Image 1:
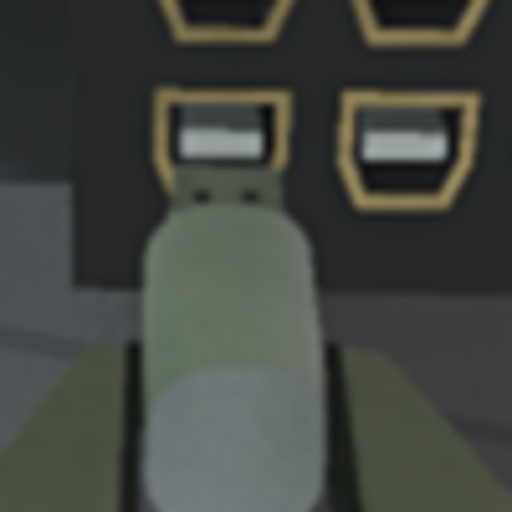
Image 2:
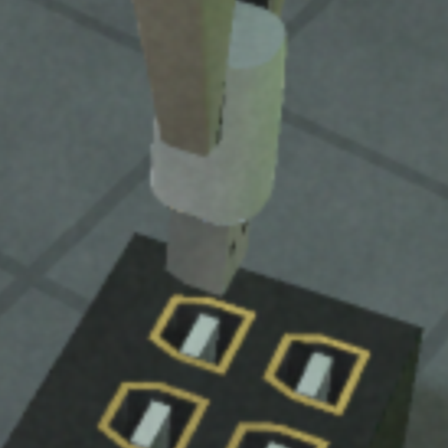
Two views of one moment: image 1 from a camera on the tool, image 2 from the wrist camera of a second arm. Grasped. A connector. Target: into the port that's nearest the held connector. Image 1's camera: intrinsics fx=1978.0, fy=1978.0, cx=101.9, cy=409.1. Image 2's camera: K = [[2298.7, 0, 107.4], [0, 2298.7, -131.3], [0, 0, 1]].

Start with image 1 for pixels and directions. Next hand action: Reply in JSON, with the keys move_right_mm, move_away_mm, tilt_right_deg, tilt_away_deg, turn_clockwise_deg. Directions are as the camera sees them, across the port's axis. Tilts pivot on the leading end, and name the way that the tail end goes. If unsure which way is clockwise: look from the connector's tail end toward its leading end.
{"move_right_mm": 0.1, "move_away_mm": -0.1, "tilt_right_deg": 0, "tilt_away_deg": 0, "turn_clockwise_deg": 0}
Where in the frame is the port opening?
[221, 148]
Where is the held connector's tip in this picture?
[223, 207]
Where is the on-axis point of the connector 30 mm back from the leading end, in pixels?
[233, 419]
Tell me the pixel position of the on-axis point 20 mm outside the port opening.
[226, 265]
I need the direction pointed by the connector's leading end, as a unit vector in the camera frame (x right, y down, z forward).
[0.03, -0.53, 0.85]
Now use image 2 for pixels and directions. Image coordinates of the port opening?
[200, 330]
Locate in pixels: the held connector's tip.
[204, 264]
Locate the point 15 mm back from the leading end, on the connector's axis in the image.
[213, 166]
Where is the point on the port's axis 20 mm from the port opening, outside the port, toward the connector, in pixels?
[211, 203]
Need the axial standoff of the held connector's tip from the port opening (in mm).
10.4 mm
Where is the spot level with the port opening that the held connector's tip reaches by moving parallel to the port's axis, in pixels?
[199, 329]
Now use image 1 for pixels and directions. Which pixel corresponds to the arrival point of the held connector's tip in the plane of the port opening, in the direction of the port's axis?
[220, 150]
